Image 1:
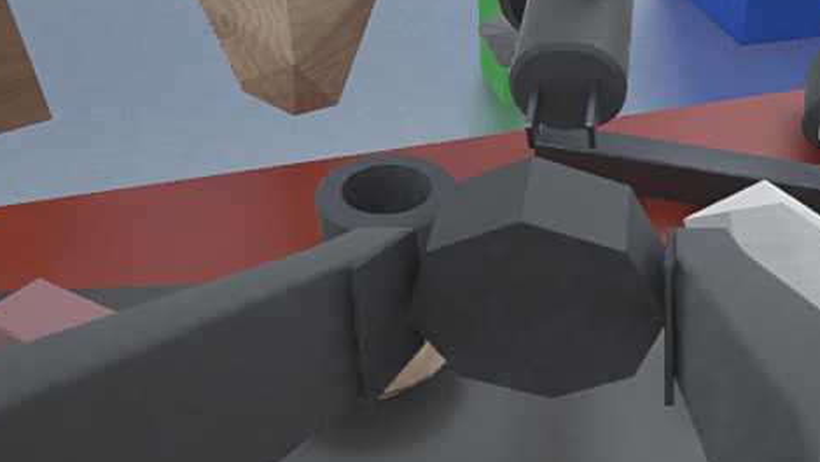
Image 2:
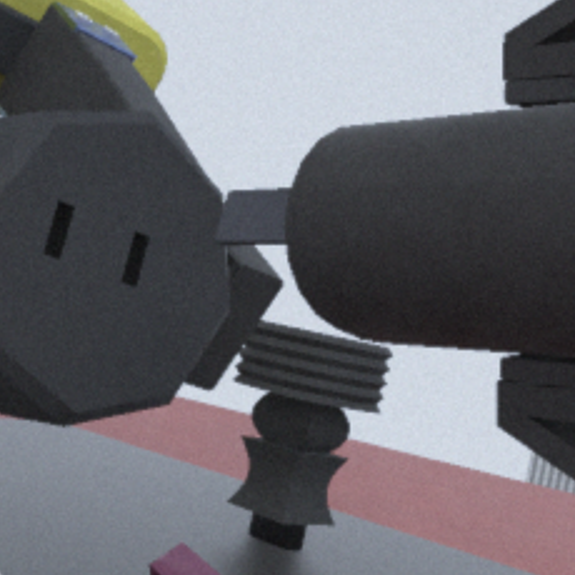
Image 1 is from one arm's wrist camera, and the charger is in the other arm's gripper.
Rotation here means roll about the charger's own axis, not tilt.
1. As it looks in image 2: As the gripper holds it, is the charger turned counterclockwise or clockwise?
clockwise

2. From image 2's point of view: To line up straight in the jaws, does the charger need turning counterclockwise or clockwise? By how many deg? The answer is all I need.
19° counterclockwise

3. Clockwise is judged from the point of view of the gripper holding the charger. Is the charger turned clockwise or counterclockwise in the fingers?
clockwise

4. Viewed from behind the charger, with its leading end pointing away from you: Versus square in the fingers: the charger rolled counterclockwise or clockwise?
clockwise
